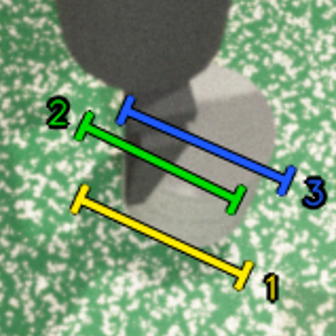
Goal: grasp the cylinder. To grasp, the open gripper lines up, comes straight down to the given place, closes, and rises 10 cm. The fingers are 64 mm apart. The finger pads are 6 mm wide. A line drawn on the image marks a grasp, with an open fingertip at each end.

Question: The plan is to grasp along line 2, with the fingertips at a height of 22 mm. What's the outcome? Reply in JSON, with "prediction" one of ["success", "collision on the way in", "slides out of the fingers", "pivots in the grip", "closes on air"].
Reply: {"prediction": "collision on the way in"}
